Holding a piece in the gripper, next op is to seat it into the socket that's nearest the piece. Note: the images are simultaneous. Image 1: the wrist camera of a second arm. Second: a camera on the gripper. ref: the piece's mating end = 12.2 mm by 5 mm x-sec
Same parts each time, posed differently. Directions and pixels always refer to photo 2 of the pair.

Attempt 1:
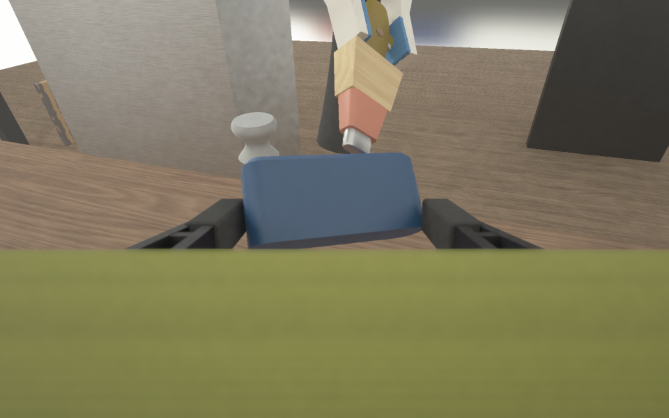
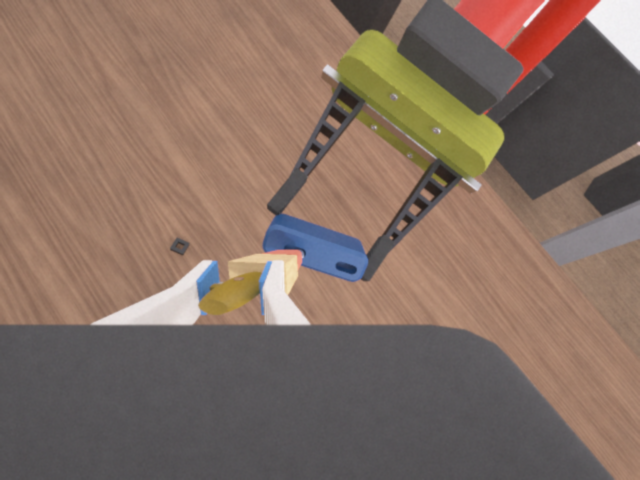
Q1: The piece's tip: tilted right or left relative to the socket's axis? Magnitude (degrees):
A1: Right, 18 degrees
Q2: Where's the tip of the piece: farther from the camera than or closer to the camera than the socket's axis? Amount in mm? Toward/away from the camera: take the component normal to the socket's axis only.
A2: 0 mm
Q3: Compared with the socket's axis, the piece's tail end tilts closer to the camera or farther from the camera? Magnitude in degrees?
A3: Closer, 2 degrees
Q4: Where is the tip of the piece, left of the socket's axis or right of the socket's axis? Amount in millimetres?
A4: 0 mm
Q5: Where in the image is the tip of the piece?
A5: (293, 254)
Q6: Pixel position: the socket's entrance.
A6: (294, 251)

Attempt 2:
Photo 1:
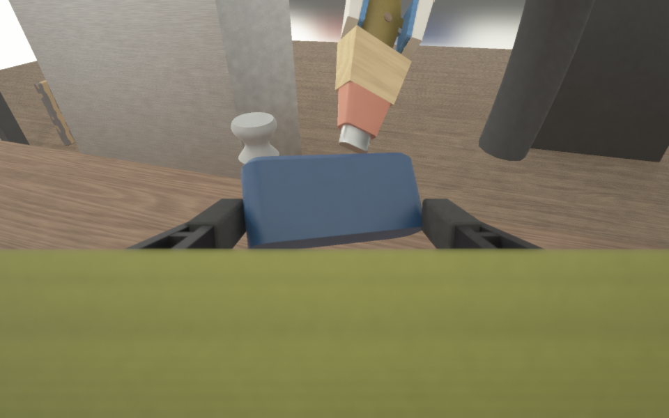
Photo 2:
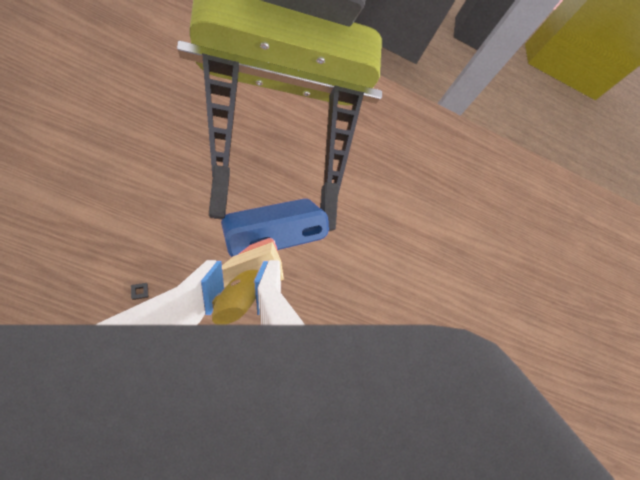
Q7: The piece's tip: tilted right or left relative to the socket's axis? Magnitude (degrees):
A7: Right, 17 degrees
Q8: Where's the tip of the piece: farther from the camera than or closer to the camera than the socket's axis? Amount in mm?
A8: Closer, 1 mm
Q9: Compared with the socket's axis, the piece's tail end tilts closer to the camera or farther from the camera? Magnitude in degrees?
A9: Closer, 13 degrees
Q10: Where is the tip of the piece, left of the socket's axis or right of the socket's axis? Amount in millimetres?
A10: Right, 1 mm
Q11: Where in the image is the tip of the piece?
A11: (264, 244)
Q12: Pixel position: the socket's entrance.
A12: (260, 242)

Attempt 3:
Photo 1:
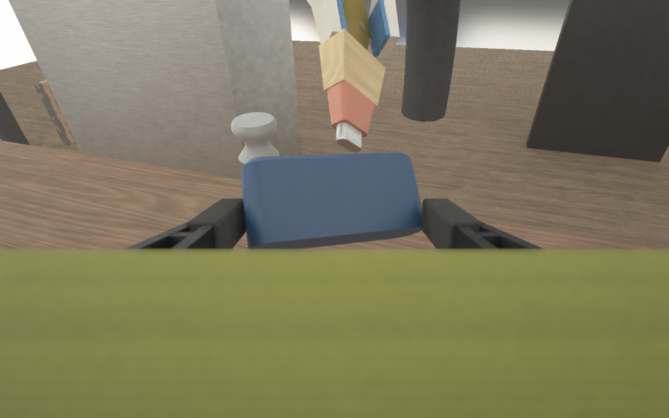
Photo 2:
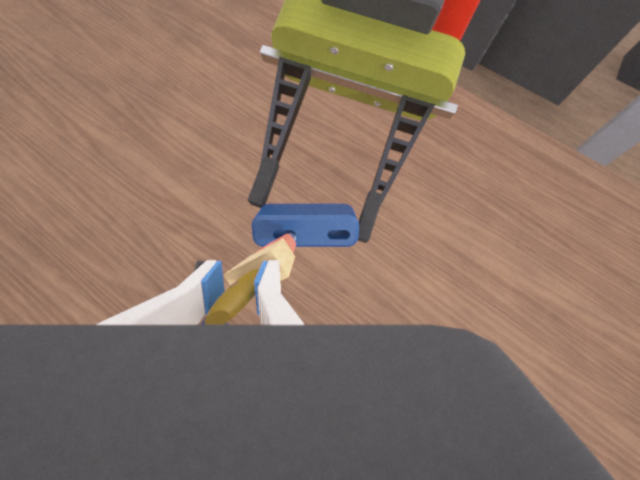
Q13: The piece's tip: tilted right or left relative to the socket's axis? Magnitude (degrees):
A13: Right, 12 degrees
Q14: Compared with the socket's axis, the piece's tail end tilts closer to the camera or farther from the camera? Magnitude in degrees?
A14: Farther, 5 degrees
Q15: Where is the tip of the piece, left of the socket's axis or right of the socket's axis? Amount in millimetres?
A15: Right, 2 mm
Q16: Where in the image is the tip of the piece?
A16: (286, 240)
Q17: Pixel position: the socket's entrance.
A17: (284, 234)

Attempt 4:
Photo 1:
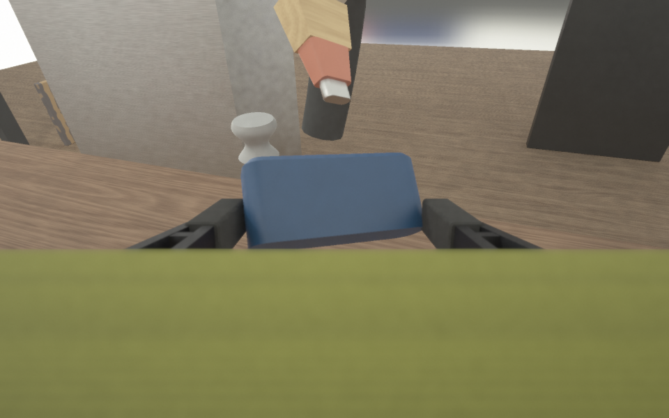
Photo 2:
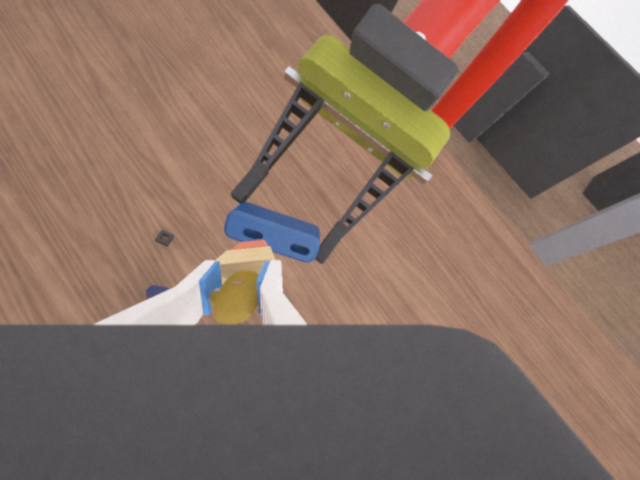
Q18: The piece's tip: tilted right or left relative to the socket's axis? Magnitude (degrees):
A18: Left, 6 degrees
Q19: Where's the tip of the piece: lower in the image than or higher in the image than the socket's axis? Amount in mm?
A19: Higher, 2 mm
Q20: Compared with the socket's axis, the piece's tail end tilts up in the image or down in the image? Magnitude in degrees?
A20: Down, 1 degree
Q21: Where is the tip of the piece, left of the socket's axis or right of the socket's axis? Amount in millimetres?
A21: Right, 6 mm
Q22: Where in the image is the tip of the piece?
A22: (254, 243)
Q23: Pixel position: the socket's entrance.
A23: (252, 234)
